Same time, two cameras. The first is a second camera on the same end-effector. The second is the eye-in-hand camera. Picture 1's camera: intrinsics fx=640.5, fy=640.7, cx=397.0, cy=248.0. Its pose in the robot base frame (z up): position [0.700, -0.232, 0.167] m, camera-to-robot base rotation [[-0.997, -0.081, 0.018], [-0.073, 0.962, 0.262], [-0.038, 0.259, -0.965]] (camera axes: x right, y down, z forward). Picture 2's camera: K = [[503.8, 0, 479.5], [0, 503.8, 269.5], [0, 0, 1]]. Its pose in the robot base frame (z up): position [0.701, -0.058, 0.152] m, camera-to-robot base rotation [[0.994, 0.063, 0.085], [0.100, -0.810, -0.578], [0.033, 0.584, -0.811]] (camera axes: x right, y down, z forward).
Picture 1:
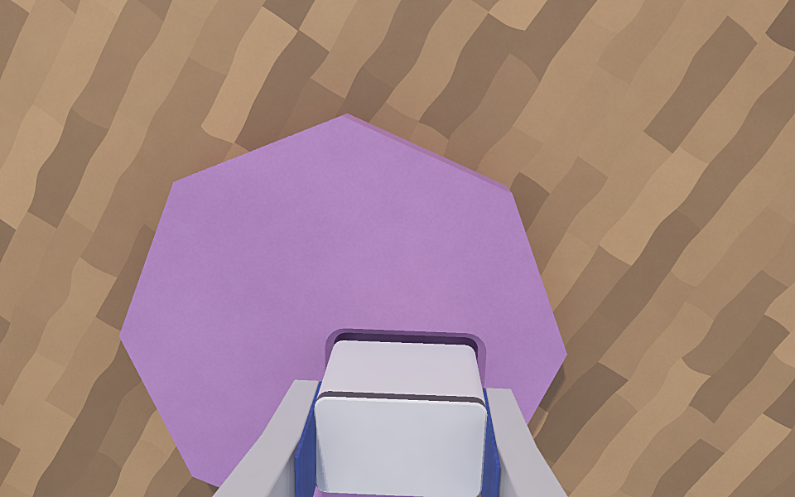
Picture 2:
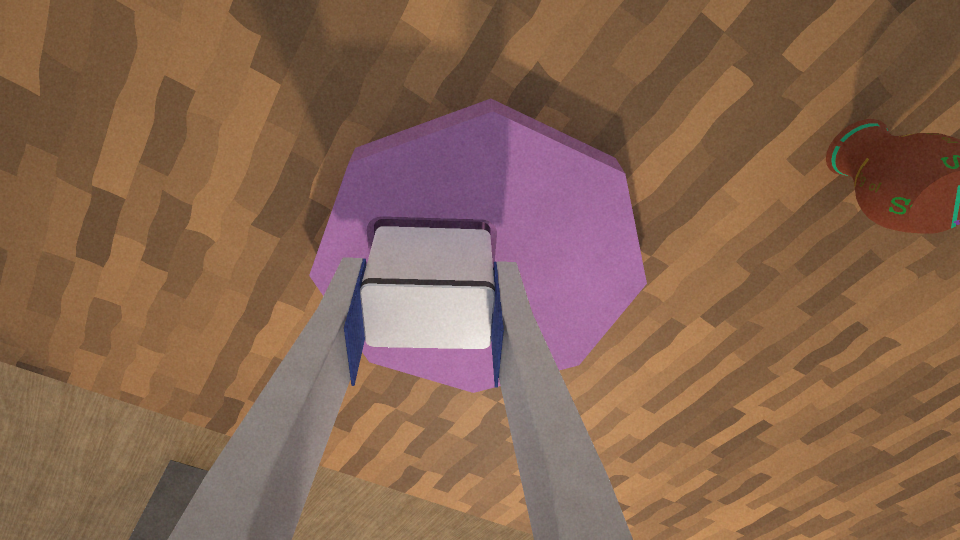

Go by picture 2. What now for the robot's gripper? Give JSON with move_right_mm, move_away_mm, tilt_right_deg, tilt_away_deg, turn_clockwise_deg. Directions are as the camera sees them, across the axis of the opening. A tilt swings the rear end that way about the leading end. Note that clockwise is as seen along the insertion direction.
{"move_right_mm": -0.4, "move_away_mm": 0.0, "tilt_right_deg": 0, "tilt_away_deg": 0, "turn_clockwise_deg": 0}
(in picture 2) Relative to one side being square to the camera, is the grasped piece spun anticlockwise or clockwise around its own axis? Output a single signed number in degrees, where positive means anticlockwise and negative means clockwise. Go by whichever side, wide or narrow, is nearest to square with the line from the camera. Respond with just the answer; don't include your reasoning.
4
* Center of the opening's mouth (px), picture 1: [404, 381]
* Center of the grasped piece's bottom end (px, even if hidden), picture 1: [402, 383]
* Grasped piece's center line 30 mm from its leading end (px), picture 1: [399, 447]
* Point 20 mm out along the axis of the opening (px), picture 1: [402, 420]
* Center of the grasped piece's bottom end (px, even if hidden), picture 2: [433, 257]
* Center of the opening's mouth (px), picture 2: [432, 255]
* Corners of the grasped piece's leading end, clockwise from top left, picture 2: [376, 226], [489, 230], [485, 286], [380, 283]
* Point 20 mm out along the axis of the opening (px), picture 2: [429, 292]
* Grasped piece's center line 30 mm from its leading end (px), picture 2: [428, 316]
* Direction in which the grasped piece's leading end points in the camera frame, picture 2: [-0.03, -0.58, 0.81]
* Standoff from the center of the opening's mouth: 1.3 mm
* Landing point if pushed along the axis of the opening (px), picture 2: [433, 255]
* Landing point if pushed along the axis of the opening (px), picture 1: [402, 381]
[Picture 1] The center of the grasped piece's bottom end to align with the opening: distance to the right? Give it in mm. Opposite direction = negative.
0.4
